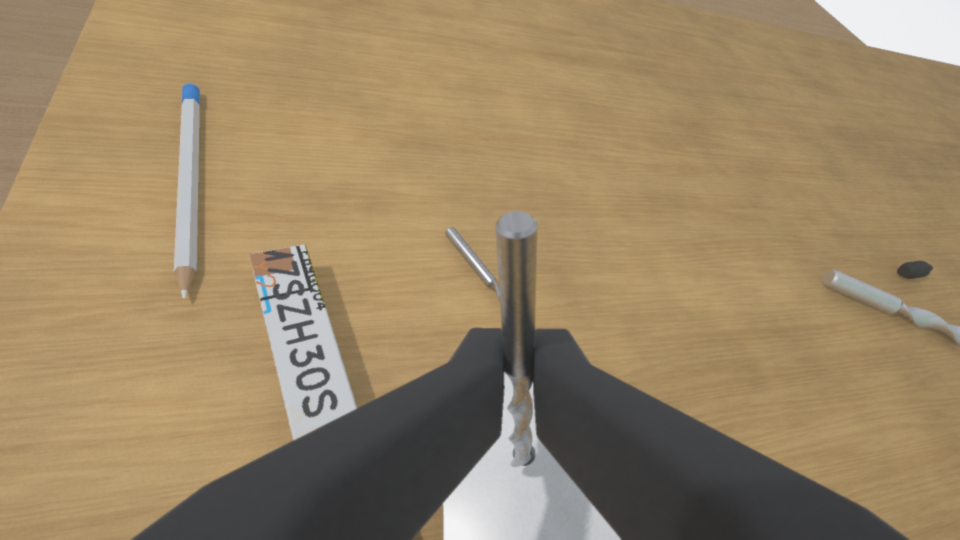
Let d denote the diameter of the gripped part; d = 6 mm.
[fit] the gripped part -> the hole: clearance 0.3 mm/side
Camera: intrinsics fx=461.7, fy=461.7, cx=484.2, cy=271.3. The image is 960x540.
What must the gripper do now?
Tilt the gripped part's tail end 5 degrees left and 10 degrees toward the bottom of the picture, pivoting on its leading end. Move the gripped part 3.8 mm toward the top of the picture. Then slide it straight in.

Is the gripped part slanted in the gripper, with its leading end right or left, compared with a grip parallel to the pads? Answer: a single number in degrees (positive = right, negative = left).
+1

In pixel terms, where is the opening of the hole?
(524, 453)

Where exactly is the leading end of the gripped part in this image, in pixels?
(520, 460)

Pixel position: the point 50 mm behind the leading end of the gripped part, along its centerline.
(518, 350)

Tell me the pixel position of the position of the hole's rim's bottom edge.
(524, 465)

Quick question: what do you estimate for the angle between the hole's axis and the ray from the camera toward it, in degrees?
14 degrees

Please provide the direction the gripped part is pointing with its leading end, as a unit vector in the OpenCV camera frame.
[0.06, 0.71, 0.70]

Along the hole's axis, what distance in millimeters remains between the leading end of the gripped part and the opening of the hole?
Can't tell exactly from nearly end-on: roughly 2 to 17 mm. A side view would settle it.

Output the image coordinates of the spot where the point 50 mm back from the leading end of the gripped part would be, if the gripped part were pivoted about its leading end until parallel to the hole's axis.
(498, 395)

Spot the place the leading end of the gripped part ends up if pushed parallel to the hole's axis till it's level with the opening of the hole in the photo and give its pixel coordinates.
(523, 467)

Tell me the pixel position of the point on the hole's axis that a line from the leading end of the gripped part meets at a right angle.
(521, 445)
